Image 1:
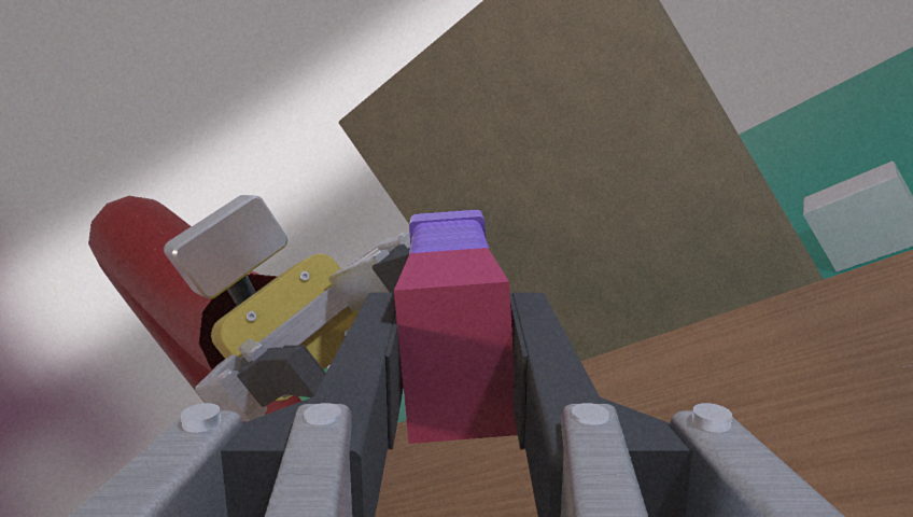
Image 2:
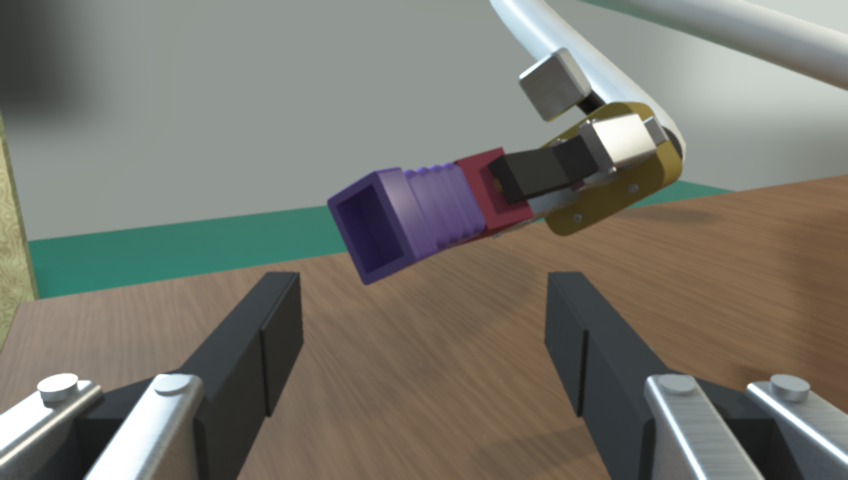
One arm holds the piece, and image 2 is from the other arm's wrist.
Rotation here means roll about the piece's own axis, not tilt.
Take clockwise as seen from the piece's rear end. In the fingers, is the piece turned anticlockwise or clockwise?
Anticlockwise
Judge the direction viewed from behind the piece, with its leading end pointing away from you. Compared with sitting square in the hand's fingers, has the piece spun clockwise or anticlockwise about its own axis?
Anticlockwise
